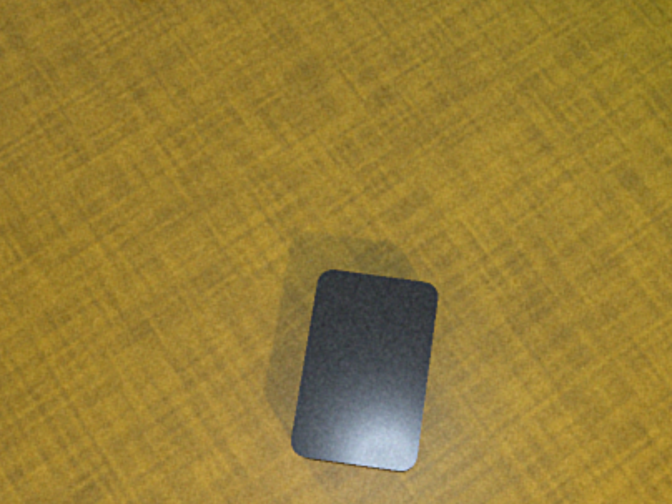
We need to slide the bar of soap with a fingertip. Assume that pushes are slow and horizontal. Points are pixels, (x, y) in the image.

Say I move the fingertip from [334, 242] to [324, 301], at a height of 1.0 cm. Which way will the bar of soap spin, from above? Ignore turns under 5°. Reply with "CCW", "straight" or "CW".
CCW
